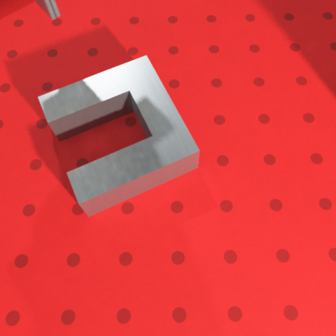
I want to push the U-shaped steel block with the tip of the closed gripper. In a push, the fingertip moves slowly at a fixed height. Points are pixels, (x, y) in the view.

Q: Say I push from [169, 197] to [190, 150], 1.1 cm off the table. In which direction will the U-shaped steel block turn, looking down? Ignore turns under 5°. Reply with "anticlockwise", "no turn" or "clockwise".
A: anticlockwise
